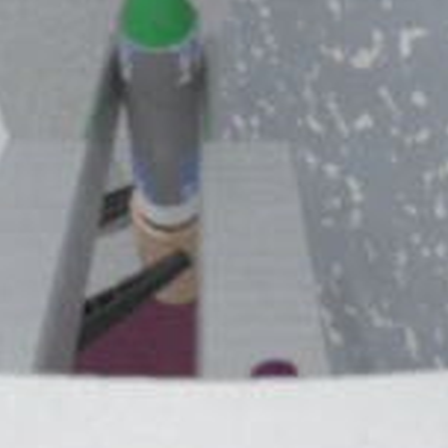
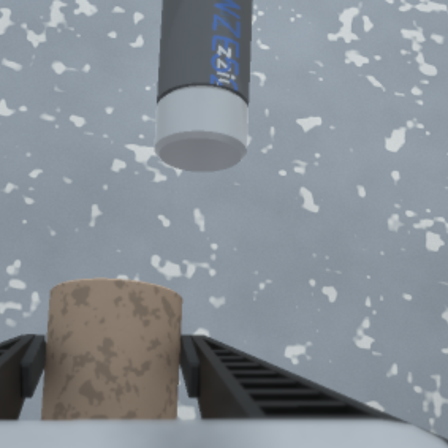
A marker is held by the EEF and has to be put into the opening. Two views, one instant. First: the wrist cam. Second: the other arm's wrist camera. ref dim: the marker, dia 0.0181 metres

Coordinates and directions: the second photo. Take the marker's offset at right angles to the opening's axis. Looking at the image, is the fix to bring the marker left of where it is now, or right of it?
The fix is to bring it left.
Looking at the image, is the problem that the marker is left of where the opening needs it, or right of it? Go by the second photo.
It's right of it.
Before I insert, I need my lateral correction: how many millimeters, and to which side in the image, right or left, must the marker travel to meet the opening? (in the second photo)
15 mm, left
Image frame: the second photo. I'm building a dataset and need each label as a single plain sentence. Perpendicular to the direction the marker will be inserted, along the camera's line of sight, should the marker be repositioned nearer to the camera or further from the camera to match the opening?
It should be repositioned further from the camera.
